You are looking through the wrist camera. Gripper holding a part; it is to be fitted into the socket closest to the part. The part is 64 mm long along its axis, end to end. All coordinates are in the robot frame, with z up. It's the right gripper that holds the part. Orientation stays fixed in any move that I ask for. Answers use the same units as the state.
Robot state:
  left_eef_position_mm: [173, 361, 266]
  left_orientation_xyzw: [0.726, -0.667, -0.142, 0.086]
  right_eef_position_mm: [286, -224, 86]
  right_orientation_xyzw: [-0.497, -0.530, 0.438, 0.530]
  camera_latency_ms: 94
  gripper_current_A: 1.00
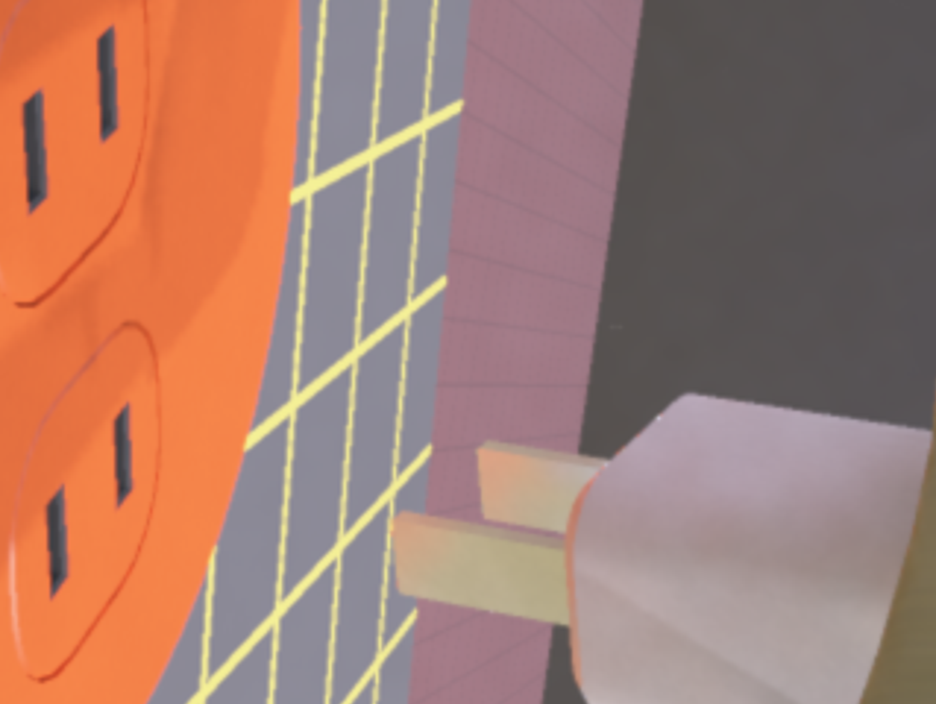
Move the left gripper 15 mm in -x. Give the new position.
[158, 361, 266]
